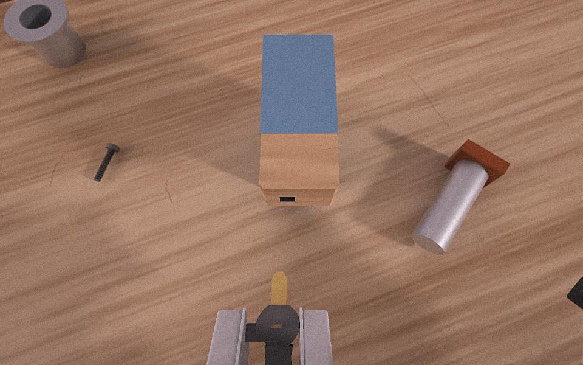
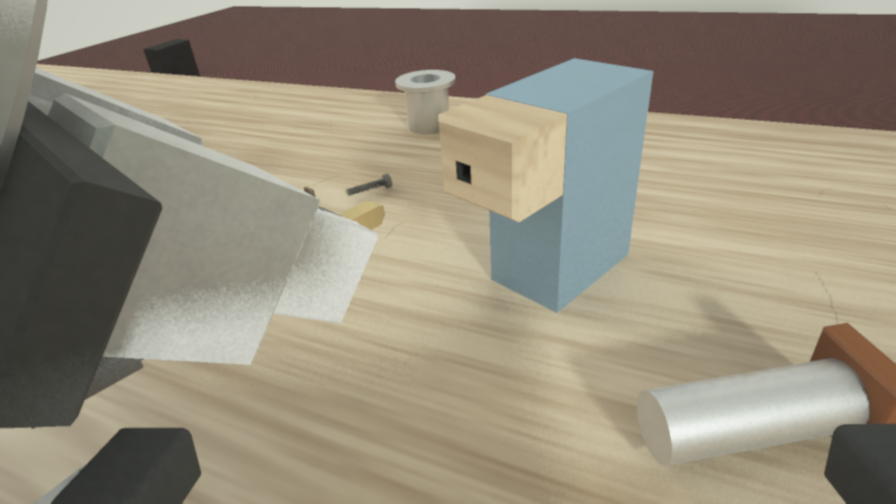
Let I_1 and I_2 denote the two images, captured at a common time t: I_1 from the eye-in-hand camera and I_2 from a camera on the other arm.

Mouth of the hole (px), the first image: x=287, y=199
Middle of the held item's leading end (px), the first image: x=279, y=272
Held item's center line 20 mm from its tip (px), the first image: x=278, y=346
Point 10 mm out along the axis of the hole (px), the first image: x=287, y=231
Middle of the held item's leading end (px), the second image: x=381, y=208
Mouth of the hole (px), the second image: x=463, y=172
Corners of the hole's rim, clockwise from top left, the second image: x=455, y=160, x=470, y=165, x=471, y=184, x=456, y=179
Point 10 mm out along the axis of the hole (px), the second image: x=431, y=188
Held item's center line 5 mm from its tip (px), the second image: x=361, y=218
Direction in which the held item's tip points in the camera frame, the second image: [0.71, -0.45, 0.55]
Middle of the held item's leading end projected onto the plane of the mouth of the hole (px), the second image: x=456, y=171
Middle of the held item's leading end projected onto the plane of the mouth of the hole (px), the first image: x=280, y=199
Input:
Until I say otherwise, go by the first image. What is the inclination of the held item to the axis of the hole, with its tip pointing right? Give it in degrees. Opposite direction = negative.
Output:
0
